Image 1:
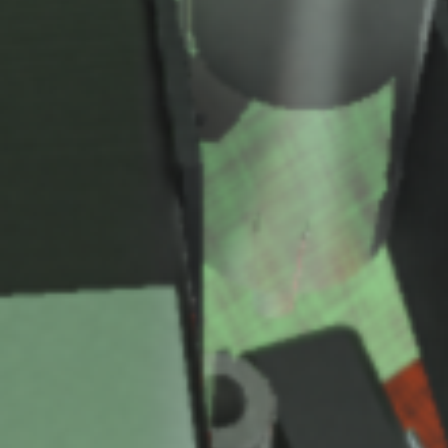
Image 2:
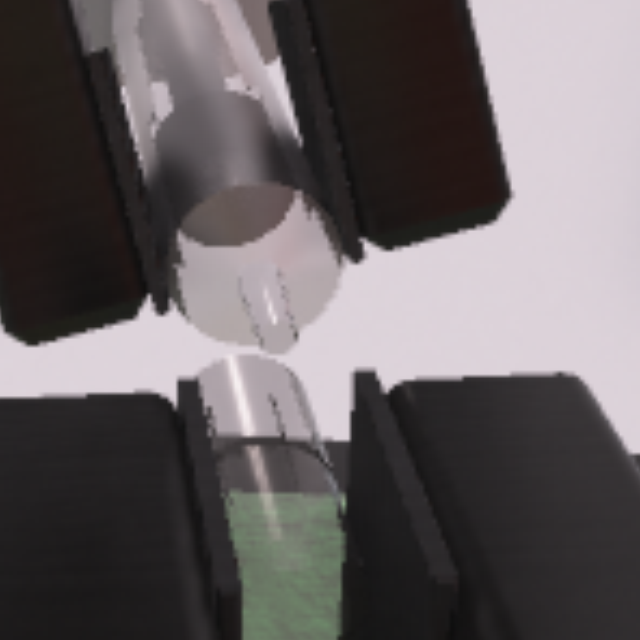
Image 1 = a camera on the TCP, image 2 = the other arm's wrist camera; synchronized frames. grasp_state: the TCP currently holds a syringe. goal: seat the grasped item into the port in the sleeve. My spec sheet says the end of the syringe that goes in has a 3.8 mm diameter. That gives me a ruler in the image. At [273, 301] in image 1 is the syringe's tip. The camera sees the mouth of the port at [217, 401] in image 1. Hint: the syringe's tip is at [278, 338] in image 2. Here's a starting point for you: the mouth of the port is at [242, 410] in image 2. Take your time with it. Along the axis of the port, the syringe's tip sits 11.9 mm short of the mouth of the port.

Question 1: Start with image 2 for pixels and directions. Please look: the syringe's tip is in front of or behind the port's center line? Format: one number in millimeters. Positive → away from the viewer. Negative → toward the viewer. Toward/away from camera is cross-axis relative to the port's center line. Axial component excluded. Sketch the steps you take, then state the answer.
Image 2: tip at [278, 338], port at [242, 410]
Image 1: tip at [273, 301], port at [217, 401]
Let g be the gap along the axis, d the offset away from image 2's camera, and s the offset to the right in image 2
s ≈ 4.0 mm
In image 2 it looks 4.7 mm out along the axis: 0.51 g - 0.86 d + 0.03 s = 4.7
In image 1 it looks 7.6 mm out along the axis: 0.47 g + 0.87 d + 0.13 s = 7.6
Solving: g = 11.9 mm, d = 1.7 mm
Final answer: 1.7
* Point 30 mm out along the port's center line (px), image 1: [232, 180]
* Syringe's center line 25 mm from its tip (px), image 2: [236, 209]
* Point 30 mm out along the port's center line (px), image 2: [198, 236]
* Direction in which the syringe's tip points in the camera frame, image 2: [0.05, 0.49, -0.87]
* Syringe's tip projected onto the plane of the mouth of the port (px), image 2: [302, 415]
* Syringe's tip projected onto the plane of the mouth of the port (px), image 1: [264, 379]

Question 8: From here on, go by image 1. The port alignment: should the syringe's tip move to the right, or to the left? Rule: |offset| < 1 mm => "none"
Left

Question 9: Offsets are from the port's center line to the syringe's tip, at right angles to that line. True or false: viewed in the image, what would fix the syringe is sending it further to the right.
False
